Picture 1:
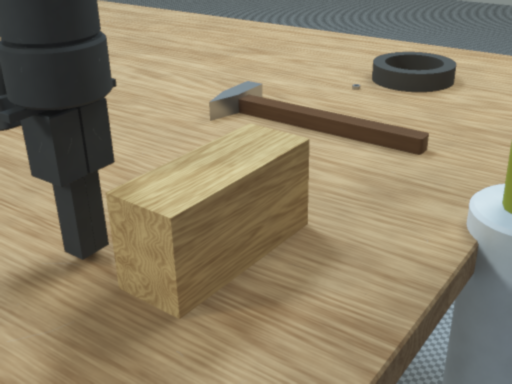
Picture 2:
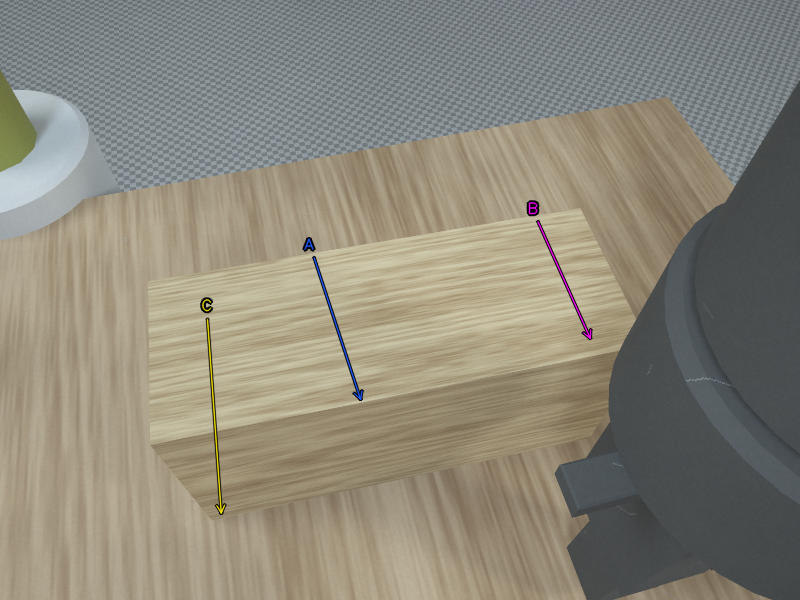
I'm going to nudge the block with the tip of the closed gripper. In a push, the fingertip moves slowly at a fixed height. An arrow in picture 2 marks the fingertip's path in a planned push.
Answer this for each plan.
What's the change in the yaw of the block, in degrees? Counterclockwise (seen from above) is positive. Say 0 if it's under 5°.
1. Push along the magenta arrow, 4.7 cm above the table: -26
